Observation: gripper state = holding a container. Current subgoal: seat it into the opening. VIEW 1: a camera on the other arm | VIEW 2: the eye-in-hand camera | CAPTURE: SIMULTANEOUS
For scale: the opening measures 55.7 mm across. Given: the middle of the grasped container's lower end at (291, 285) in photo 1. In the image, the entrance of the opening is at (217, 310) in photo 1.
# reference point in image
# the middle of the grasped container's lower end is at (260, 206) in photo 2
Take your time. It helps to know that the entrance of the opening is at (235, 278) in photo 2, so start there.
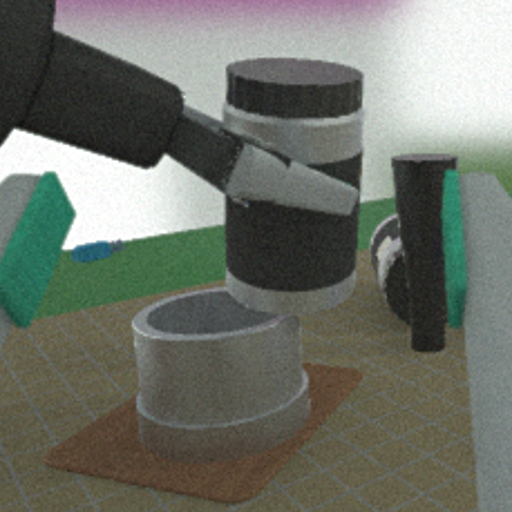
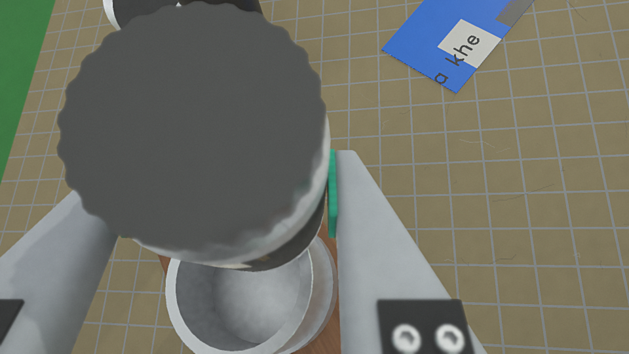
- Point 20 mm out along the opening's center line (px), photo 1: (213, 263)
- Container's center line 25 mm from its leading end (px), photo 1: (292, 232)
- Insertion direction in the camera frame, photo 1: [0.03, 0.98, 0.20]
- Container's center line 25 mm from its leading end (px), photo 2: (250, 193)
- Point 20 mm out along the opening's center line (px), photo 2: (213, 275)
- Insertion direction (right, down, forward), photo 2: [0.22, 0.31, 0.93]
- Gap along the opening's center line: 6.8 mm
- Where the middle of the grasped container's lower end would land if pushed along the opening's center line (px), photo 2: (265, 210)
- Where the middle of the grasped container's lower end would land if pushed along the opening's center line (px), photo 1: (292, 301)
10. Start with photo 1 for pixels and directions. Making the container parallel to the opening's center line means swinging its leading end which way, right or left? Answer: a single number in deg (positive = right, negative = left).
3
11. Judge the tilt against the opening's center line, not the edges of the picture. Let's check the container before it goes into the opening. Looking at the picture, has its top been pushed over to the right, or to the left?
Right
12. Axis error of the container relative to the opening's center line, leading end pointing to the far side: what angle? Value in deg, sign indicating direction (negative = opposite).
12
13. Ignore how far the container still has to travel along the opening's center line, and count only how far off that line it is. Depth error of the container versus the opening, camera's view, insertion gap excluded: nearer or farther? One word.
farther
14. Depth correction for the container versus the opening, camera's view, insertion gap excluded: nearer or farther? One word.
nearer
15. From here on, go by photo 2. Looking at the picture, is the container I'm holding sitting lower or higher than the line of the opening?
higher
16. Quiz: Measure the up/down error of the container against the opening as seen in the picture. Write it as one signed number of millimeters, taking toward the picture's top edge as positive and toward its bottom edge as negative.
+30.8 mm
